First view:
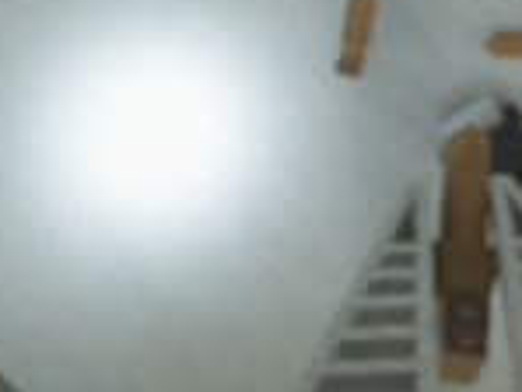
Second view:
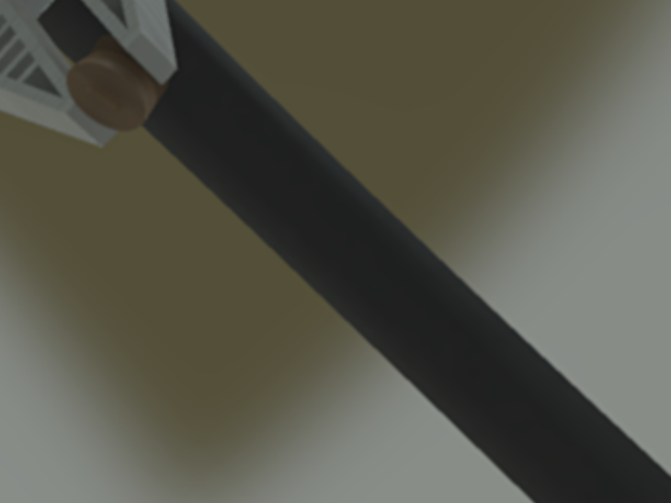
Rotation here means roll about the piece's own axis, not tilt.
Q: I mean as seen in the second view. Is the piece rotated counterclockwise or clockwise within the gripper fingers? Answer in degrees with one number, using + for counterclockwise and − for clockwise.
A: 10
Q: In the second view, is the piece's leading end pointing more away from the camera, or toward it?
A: toward
